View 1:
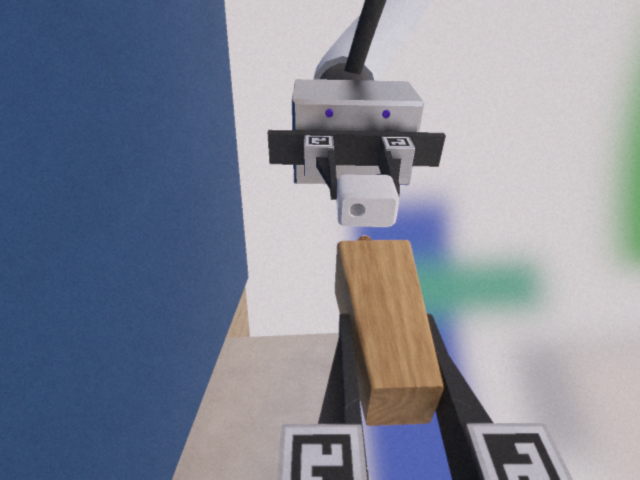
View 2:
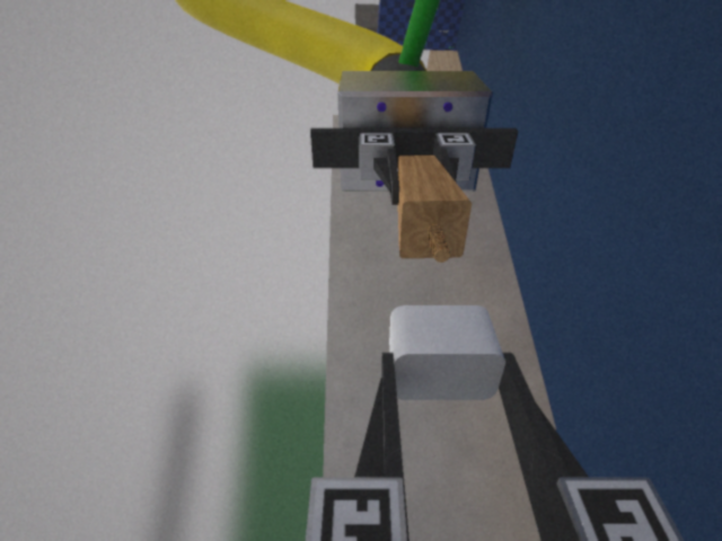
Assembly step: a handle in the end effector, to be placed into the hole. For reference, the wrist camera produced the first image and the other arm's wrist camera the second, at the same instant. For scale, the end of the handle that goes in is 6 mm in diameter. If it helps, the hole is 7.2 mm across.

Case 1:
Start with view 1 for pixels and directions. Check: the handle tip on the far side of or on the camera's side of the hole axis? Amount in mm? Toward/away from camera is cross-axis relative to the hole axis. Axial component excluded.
Camera's side, 4.0 mm

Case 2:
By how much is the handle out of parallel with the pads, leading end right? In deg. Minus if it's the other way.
-2

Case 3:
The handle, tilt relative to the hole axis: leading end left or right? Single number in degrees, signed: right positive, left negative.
-2

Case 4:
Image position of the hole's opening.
(357, 210)

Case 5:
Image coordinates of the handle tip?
(364, 241)

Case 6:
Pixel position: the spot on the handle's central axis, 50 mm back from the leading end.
(387, 342)

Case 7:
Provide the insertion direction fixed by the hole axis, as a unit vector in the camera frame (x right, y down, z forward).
[-0.02, -0.60, 0.80]

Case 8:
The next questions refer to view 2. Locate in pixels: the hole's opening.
(455, 322)

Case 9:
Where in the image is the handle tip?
(442, 256)

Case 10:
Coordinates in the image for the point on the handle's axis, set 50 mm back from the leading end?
(421, 191)

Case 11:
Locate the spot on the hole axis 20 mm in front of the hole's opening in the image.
(444, 281)

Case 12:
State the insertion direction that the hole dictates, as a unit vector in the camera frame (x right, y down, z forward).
[0.00, 0.59, -0.81]

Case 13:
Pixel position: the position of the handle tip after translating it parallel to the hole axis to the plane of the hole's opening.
(457, 312)

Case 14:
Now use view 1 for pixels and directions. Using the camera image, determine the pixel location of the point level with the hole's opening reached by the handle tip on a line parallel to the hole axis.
(357, 202)

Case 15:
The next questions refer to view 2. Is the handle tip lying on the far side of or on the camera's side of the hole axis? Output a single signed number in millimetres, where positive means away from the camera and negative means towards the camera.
-3.9

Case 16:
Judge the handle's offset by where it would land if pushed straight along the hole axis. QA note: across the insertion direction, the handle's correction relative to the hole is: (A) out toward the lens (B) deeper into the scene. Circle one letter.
B
